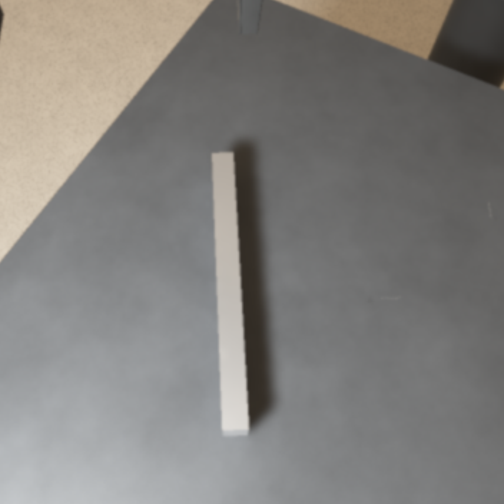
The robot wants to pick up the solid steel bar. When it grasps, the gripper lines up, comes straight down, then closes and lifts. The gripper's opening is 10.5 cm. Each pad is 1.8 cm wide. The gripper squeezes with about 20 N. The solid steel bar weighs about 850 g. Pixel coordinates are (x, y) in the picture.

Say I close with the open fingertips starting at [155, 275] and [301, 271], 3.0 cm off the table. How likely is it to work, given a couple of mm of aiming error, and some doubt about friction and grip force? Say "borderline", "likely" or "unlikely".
borderline
